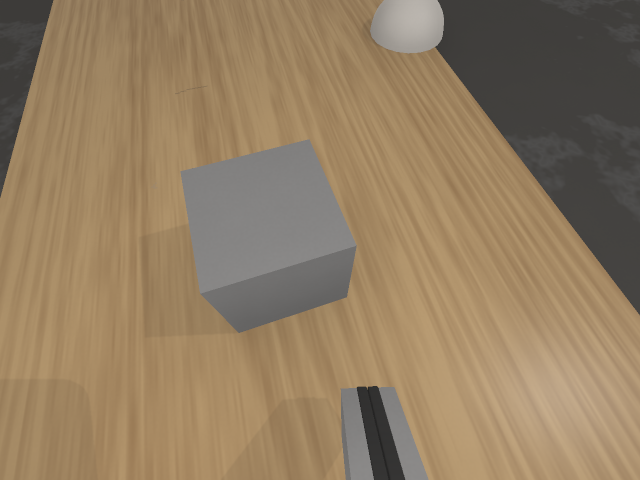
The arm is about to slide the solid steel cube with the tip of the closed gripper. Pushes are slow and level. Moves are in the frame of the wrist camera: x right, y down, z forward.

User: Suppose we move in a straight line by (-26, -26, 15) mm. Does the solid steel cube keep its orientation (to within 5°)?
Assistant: No.

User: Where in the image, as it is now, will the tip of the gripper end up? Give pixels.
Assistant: (265, 286)

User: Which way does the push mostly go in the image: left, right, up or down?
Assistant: up

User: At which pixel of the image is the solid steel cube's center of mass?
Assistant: (272, 240)

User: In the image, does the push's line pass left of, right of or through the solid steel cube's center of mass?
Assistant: Left of it
